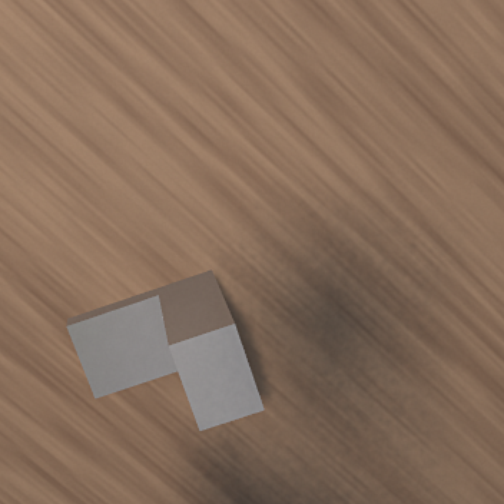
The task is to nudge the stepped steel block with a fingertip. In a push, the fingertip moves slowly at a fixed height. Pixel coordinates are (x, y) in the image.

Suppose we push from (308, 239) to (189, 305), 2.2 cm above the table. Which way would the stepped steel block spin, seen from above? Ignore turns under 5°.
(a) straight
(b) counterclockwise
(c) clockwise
b
